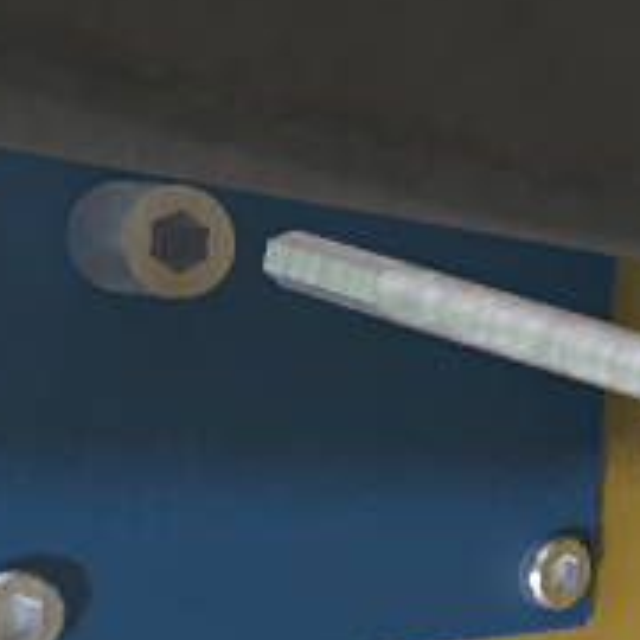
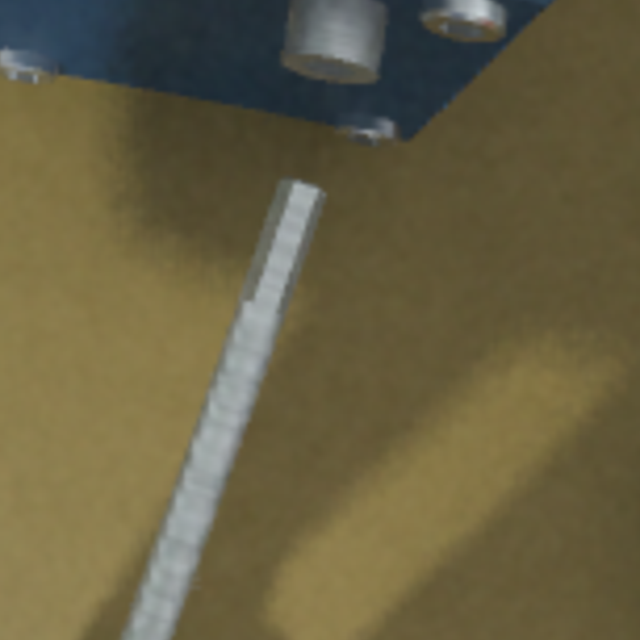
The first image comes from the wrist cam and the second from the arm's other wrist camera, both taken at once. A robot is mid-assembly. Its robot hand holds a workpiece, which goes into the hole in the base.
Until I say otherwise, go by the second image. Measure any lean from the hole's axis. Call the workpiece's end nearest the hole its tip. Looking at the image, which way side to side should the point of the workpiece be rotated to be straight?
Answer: Left
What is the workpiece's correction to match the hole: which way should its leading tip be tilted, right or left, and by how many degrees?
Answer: Left, 9 degrees
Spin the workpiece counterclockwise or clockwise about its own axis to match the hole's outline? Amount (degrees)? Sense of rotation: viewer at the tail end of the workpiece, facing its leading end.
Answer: 2° counterclockwise
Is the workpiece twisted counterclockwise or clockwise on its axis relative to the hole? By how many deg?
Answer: 2° clockwise
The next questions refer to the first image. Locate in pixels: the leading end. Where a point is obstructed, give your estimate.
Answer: [286, 257]
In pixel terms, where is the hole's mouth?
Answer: [180, 241]
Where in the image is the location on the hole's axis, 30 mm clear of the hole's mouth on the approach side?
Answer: [523, 270]
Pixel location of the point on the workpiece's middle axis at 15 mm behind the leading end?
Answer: [461, 310]
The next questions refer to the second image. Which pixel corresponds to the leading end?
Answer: [304, 185]
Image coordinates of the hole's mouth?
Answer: [329, 69]
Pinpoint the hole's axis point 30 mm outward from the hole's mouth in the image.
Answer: [263, 455]
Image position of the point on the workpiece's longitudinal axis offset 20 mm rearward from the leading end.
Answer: [218, 433]
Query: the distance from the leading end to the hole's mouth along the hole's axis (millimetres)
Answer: 9.2
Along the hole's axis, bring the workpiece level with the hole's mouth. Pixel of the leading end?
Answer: [322, 69]
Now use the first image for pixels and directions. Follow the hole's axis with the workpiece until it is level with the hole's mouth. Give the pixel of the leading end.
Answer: [188, 249]
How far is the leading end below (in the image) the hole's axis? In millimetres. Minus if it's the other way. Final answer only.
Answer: 0.4
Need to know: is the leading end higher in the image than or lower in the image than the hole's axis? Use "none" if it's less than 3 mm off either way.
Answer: none
